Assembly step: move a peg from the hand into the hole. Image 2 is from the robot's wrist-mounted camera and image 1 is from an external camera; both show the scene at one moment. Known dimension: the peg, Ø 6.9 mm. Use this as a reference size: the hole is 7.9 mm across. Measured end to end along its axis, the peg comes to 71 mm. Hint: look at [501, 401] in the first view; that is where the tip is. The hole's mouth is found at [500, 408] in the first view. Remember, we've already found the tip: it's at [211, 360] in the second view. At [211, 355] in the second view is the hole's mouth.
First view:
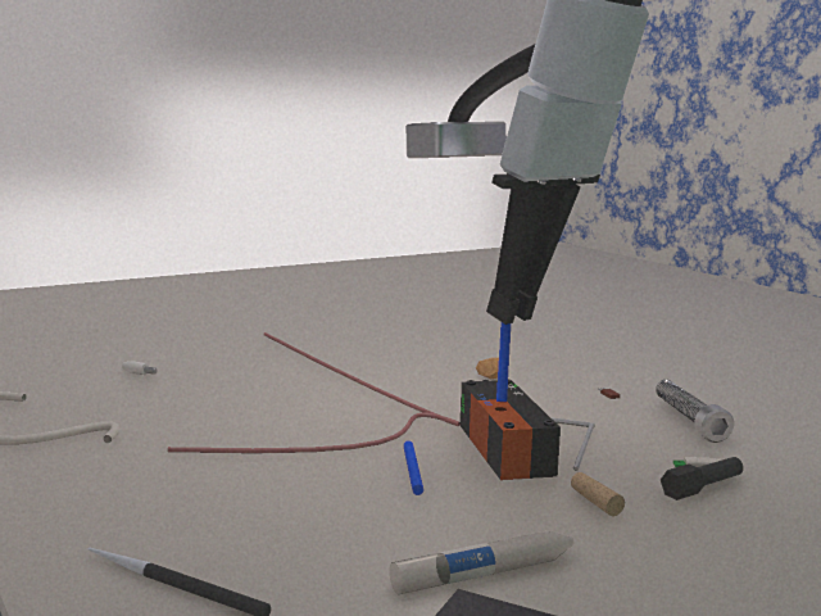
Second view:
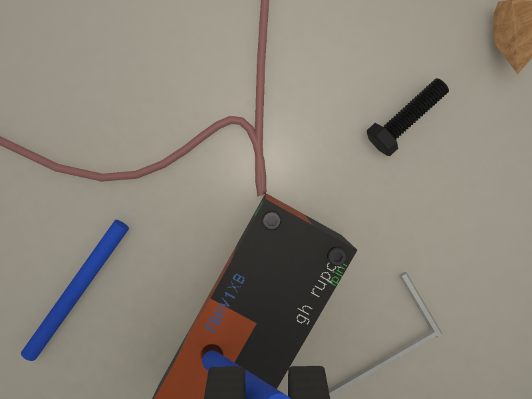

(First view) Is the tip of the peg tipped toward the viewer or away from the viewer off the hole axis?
toward
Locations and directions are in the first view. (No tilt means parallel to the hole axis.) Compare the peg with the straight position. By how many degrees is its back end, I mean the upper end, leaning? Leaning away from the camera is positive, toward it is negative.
+24°
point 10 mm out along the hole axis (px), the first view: [501, 394]
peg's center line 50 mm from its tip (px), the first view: [505, 326]
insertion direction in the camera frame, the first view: [-0.03, 0.97, 0.23]
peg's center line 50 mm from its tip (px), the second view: [250, 390]
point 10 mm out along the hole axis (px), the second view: [208, 367]
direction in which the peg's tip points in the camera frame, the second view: [-0.31, 0.19, 0.93]
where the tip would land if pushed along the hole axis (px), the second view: [213, 354]
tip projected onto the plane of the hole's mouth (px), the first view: [501, 408]
